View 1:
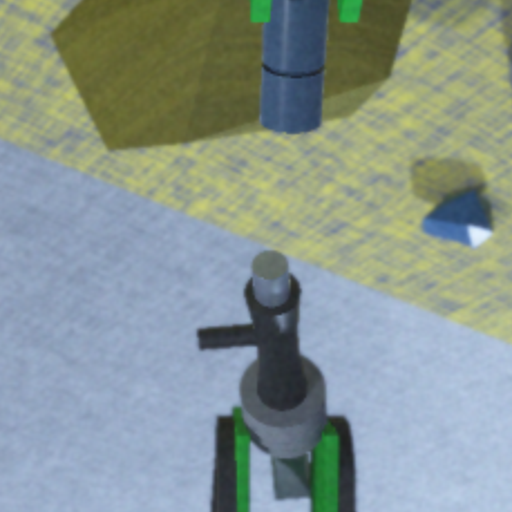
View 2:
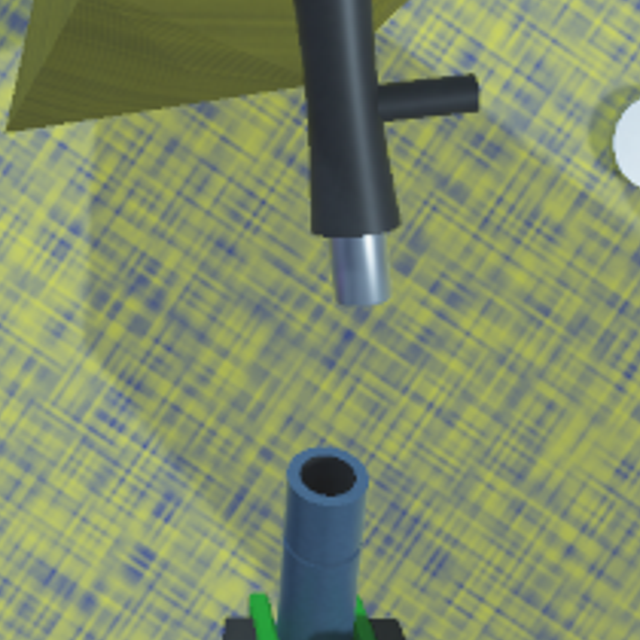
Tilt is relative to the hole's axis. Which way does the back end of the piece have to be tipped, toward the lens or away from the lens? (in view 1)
Toward the lens

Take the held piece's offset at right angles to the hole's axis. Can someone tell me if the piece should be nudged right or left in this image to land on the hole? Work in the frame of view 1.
It should be nudged right.

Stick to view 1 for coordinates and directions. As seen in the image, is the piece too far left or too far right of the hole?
Too far left

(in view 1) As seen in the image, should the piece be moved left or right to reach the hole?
Right

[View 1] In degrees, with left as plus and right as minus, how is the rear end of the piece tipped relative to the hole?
-5°

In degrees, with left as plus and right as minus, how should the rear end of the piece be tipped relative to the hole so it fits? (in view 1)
+5°

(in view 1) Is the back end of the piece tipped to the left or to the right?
right
